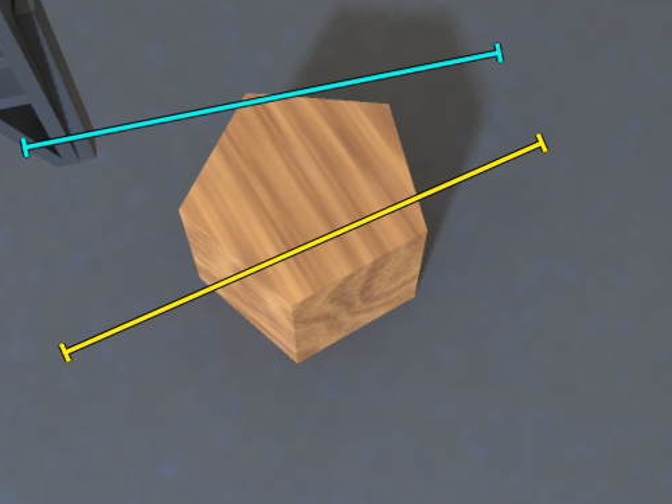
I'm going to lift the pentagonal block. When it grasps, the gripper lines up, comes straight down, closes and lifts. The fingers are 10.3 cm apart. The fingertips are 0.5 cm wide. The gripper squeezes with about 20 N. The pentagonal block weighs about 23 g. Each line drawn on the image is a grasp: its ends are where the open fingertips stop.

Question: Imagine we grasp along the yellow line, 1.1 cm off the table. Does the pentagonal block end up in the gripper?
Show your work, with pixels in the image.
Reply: Open fingertips: [65, 352] and [541, 142]
Way in: clear.
The fingers overlap it by 2.0 cm from their tips.
Width at the pads: 3.8 cm
Once gripped, the pads press on it about 20° from head-on.
Weight: about 23 g
Center of mass: [308, 222], 0.3 cm horizontally from the middle of where it's gripped
The pads can hold that.
Answer: Yes.
